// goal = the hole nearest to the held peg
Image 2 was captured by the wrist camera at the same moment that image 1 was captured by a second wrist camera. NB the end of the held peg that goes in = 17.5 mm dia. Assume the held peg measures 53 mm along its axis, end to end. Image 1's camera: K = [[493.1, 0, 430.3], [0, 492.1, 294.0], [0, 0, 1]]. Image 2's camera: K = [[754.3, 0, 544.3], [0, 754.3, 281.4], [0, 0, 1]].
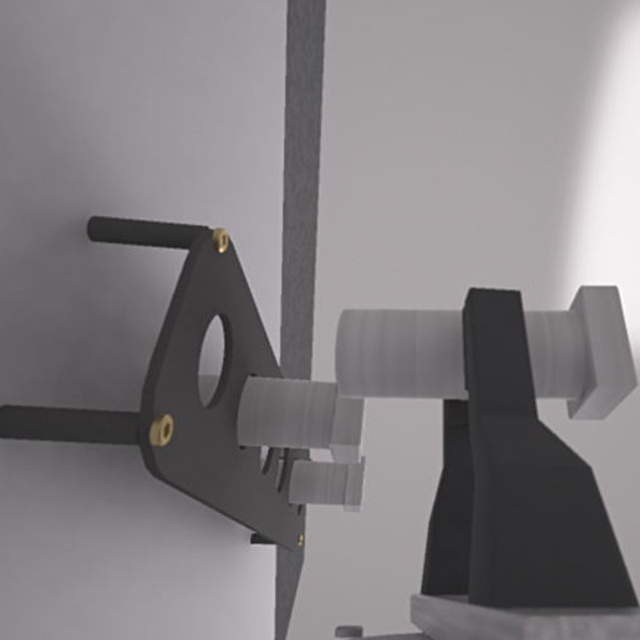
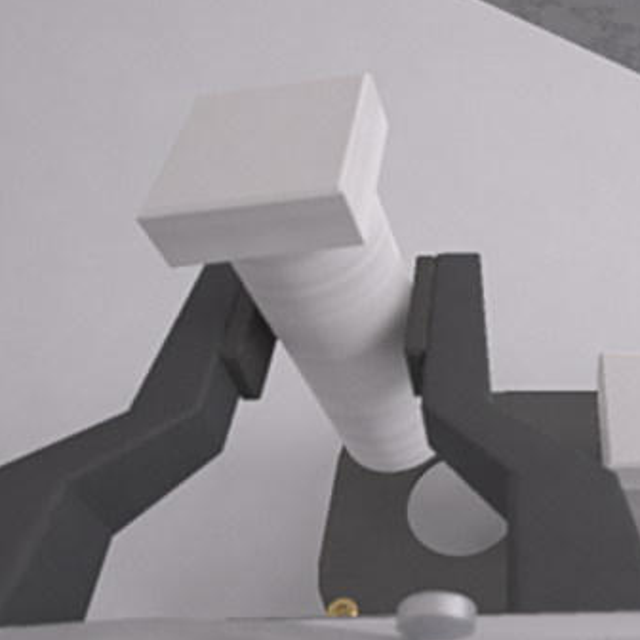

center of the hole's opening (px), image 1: [217, 360]
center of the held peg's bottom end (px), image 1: [344, 352]
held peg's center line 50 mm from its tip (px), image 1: [599, 355]
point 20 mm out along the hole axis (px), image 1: [315, 367]
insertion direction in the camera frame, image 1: [-0.99, -0.08, -0.09]
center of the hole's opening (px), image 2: [462, 500]
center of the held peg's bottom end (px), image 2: [400, 419]
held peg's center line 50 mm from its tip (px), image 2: [270, 157]
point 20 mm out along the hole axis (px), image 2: [453, 442]
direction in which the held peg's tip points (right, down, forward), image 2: [0.13, 0.67, 0.73]
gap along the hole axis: 26.1 mm
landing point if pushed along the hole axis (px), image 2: [420, 499]
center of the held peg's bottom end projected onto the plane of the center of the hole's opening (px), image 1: [208, 343]

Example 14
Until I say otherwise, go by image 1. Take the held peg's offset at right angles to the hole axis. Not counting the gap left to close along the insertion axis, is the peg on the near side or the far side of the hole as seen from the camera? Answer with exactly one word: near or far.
near

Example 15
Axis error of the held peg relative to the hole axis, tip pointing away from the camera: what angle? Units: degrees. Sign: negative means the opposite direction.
7

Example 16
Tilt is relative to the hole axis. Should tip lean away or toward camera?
toward

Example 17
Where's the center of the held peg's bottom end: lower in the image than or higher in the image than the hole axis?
higher

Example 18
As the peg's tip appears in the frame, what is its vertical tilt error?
Tip tilted down

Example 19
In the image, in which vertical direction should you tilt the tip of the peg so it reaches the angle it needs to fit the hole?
Up
